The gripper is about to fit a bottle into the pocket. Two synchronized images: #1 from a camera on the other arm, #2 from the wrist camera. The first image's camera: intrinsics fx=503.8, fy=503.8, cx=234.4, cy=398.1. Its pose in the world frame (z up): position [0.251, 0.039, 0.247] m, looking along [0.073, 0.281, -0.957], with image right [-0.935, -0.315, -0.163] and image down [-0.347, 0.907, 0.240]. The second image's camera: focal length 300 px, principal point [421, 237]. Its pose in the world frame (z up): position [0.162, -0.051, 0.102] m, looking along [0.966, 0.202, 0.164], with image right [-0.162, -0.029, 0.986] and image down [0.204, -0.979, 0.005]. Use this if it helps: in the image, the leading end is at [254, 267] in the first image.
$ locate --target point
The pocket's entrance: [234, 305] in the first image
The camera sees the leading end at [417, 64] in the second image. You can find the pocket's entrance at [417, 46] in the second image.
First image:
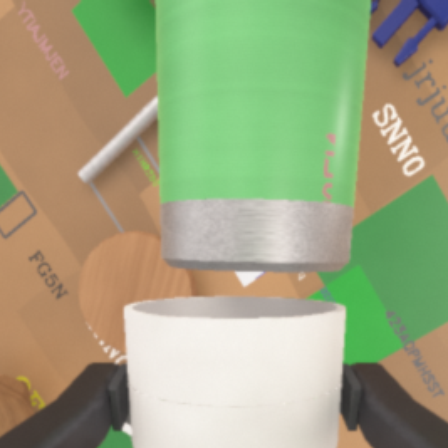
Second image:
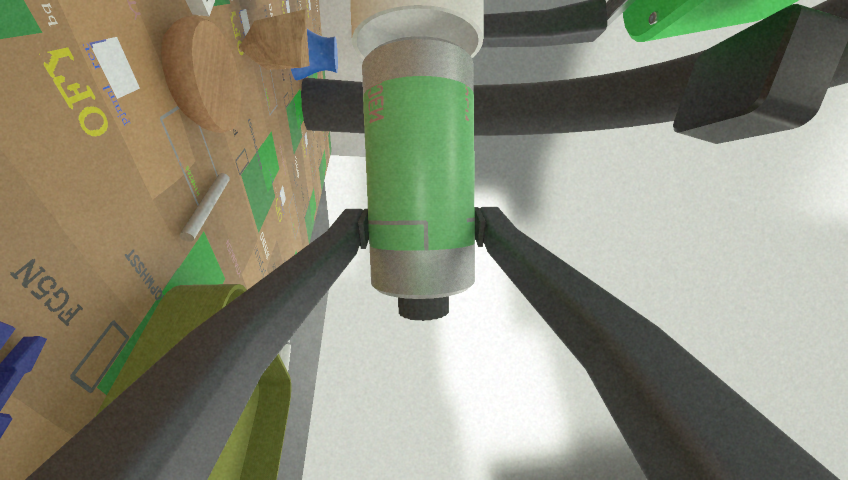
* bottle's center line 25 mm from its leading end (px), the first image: [257, 155]
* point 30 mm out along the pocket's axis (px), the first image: [234, 175]
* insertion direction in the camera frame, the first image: [0.00, 0.96, 0.28]
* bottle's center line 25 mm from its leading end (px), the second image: [419, 127]
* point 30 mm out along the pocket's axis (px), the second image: [418, 120]
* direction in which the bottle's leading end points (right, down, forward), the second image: [-0.03, -0.99, -0.10]
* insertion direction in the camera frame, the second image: [-0.01, -0.99, -0.12]
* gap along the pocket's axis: 9 mm
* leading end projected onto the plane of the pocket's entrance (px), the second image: [417, 40]
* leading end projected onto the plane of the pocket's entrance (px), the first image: [254, 305]
